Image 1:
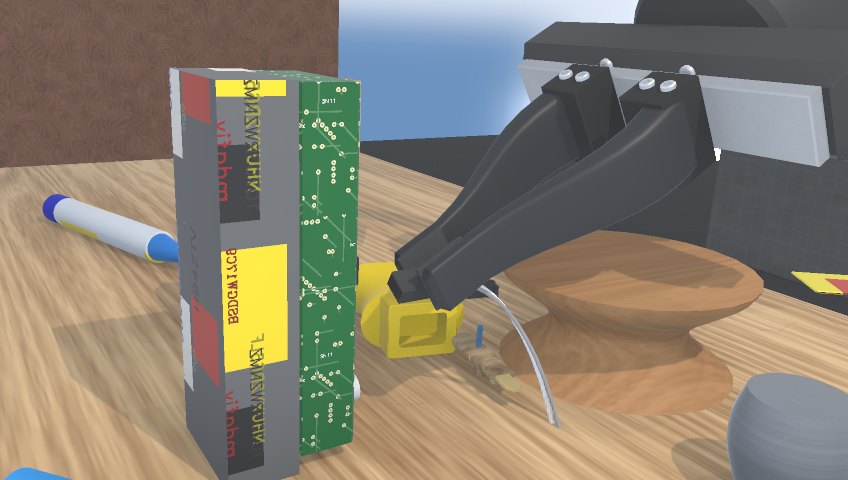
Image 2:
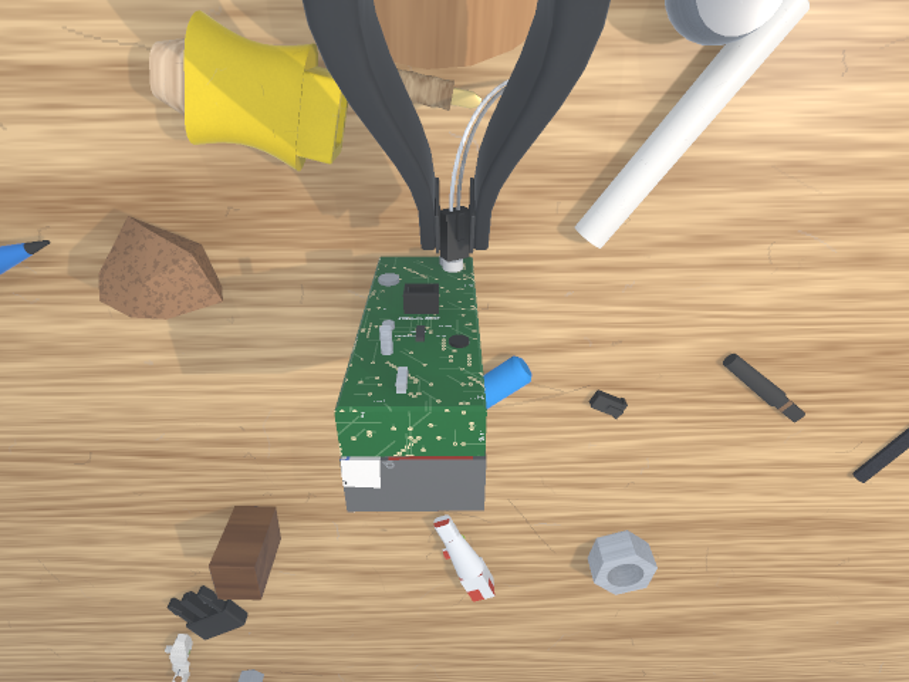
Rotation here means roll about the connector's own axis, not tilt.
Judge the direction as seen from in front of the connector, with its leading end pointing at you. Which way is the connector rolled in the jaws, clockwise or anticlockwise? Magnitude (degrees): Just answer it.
Clockwise, 30 degrees
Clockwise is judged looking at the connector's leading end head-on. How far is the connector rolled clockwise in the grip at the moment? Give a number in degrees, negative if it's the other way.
30
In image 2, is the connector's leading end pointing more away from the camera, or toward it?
Away
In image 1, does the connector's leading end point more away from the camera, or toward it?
Toward
